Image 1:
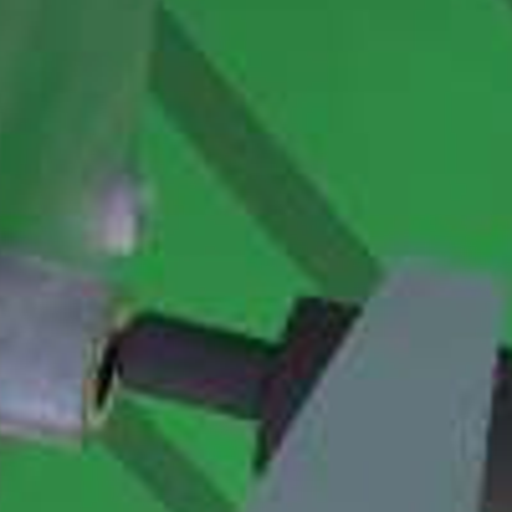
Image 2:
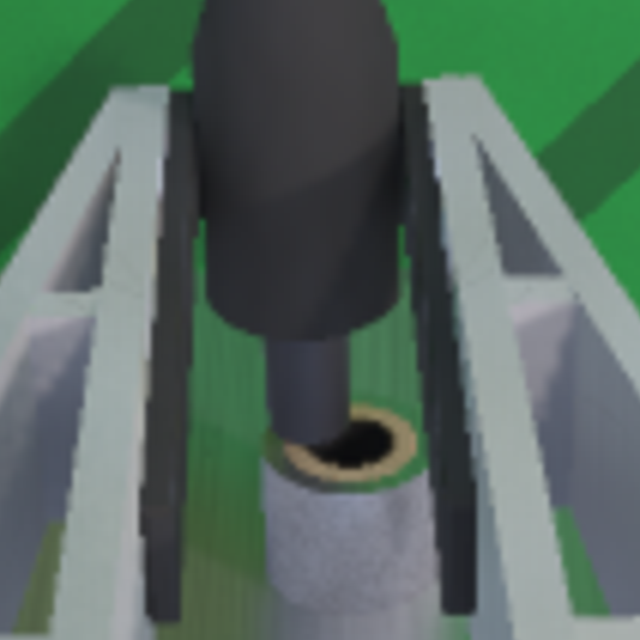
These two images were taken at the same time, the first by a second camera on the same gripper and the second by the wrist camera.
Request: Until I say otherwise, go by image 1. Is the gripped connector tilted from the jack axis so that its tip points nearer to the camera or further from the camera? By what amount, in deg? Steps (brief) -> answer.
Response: If it were straight, the gripped connector would be seen about 78° from end-on
It's seen about 77° from end-on
Its rear end leans 78 - 77 = 1° nearer to the camera, so its tip points further from the camera
=> 1 degree further
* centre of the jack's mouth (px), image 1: [107, 367]
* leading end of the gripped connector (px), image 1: [124, 346]
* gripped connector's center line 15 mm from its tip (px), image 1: [338, 401]
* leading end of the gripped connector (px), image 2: [310, 430]
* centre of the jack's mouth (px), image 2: [350, 442]
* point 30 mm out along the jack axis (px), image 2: [342, 27]
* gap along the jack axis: 1.3 mm
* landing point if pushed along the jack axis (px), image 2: [310, 445]
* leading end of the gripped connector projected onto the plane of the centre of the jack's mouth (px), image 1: [107, 341]
